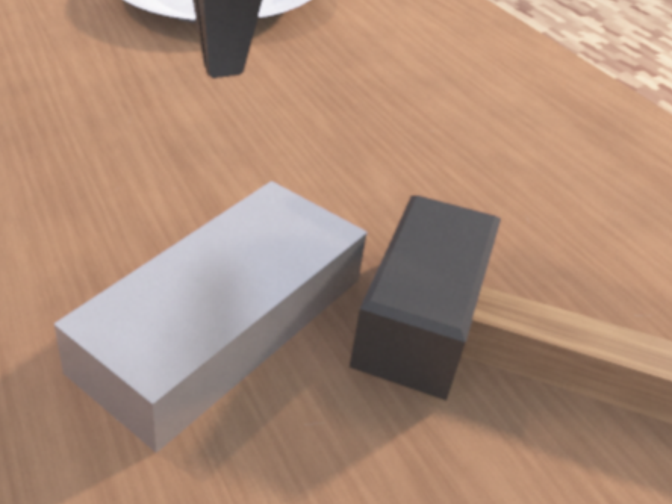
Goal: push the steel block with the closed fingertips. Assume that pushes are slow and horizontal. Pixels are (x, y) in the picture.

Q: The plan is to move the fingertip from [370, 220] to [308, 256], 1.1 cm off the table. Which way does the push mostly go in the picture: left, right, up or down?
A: left

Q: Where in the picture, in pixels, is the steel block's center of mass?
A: [221, 300]

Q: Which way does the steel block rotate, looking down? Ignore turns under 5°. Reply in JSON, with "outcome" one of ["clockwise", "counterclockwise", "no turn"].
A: {"outcome": "no turn"}
